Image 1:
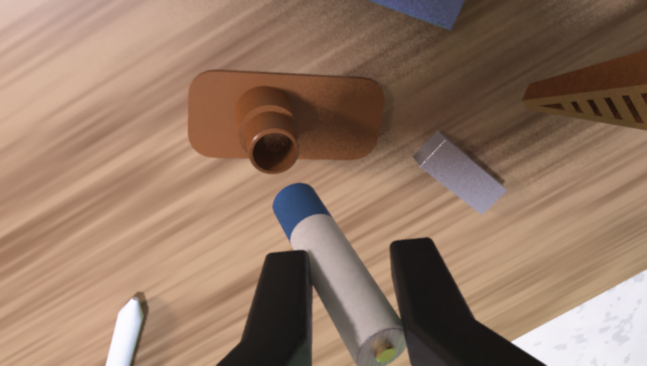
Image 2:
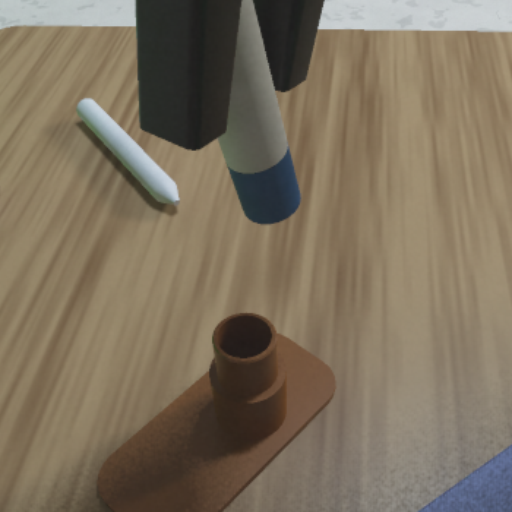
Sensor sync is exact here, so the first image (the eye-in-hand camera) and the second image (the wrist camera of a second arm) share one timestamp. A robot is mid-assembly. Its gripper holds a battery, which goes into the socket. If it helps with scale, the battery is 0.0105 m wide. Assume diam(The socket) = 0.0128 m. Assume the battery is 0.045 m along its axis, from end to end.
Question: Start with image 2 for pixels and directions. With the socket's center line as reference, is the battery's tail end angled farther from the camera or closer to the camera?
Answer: Closer

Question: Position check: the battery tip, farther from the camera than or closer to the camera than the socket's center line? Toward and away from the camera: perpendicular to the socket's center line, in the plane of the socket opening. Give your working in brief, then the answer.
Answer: Image 2: tip at (272, 203), socket at (244, 336)
Image 1: tip at (294, 201), socket at (274, 152)
Let g be the gap along the axis, d the offset away from image 2's camera, and s the offset to the right in image 2
s ≈ 7.2 mm
In image 2 it looks 22.9 mm out along the axis: 0.63 g + 0.77 d - 0.03 s = 22.9
In image 1 it looks 1.3 mm across the axis (right is positive): -0.89 d - 0.45 s = 1.3
Solving: g = 42.9 mm, d = -5.1 mm
Answer: Closer

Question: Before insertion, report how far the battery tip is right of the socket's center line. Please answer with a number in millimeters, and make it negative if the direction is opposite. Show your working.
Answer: Tip at (272, 203), socket at (244, 336)
Gap along the axis ≈ 42.9 mm
Pushed straight in, it lands at (276, 351)
Its miss has a component of 31.2 px right
Scale that way ≈ 4.34 px/mm
Offset = 31.2 / 4.34 = 7.2 mm
Answer: +7.2

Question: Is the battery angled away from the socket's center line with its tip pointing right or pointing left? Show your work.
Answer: Tip at (272, 203)
20 mm back along its center line: (244, 111)
If it were straight, that would be at (268, 101)
The difference has a component of 25.3 px left
At about 6.55 px/mm, that's 25.3 / 6.55 = 3.9 mm
Its tail end leans asin(3.9 / 20) = 11° that way, so its tip points right
Answer: Right
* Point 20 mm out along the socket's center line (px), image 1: (283, 185)
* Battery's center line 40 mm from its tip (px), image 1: (372, 332)
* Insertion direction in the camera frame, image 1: [-0.20, -0.49, 0.85]
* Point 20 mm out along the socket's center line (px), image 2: (239, 276)
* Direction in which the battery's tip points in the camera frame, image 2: [0.24, 0.57, 0.78]
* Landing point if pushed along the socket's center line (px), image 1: (271, 125)

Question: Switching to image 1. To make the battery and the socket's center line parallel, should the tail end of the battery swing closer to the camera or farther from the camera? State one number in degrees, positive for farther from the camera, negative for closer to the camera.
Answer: -8

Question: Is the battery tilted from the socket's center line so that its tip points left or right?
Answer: Left

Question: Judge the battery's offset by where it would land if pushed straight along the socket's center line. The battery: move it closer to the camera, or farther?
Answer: Farther

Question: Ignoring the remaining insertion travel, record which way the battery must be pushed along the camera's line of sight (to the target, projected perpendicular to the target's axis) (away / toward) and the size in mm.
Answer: Away, 8.7 mm
